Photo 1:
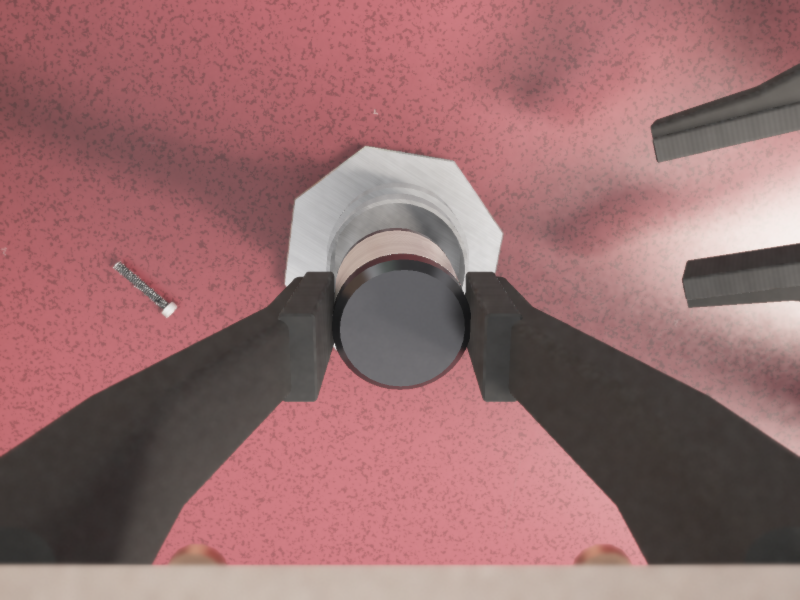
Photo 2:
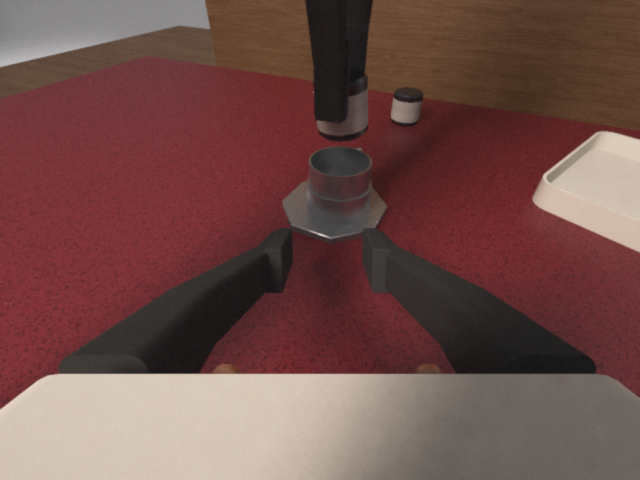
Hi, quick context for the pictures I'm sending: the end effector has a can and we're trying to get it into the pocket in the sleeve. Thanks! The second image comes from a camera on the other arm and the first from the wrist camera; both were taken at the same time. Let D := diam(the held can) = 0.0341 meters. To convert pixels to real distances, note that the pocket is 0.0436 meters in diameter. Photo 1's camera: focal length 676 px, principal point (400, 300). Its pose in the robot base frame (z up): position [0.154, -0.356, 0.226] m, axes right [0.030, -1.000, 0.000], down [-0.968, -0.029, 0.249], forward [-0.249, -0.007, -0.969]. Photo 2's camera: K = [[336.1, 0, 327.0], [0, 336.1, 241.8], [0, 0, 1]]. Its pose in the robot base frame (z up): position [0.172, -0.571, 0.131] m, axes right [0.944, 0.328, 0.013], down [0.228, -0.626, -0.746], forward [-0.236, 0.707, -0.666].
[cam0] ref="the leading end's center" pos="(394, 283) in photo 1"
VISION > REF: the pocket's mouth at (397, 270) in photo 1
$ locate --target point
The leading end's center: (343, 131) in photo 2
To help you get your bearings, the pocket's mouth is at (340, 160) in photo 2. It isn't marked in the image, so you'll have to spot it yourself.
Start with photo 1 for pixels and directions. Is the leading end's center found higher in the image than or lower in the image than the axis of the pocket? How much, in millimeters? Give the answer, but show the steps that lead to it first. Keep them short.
Leading end at (394, 283), pocket at (397, 270)
Gap along the axis ≈ 22.0 mm
Pushed straight in, it lands at (395, 268)
Its miss has a component of 2.5 px toward the top of the picture
Scale that way ≈ 3.04 px/mm
Offset = 2.5 / 3.04 = 0.8 mm
Answer: 0.8 mm higher

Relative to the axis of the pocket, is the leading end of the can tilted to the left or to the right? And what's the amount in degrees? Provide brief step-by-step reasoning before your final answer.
Leading end at (394, 283)
30 mm back along its center line: (401, 320)
If it were straight, that would be at (394, 310)
The difference has a component of 7.1 px to the right
At about 4.02 px/mm, that's 7.1 / 4.02 = 1.8 mm
Its rear end leans asin(1.8 / 30) = 3° that way, so its leading end points to the left
Answer: 3 deg left

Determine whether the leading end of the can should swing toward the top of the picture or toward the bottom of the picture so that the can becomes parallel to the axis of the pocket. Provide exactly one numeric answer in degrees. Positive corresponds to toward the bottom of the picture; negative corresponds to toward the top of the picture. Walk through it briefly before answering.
Leading end at (394, 283)
30 mm back along its center line: (401, 320)
If it were straight, that would be at (394, 310)
The difference has a component of 10.1 px toward the bottom of the picture
At about 3.87 px/mm, that's 10.1 / 3.87 = 2.6 mm
Its rear end leans asin(2.6 / 30) = 5° that way, so its leading end points toward the top of the picture
Answer: 5
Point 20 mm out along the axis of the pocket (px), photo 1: (397, 284)
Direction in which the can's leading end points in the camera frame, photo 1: [-0.06, -0.33, 0.94]
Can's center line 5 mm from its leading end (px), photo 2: (342, 124)
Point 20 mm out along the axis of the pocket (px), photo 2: (341, 134)
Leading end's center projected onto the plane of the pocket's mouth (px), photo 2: (341, 160)

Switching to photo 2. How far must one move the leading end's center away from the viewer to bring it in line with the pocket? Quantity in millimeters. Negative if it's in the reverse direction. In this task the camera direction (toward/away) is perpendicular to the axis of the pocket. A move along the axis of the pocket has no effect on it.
-0.4

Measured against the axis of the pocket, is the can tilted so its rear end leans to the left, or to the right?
Left

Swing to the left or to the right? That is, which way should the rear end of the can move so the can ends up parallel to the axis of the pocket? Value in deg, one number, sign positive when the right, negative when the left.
6
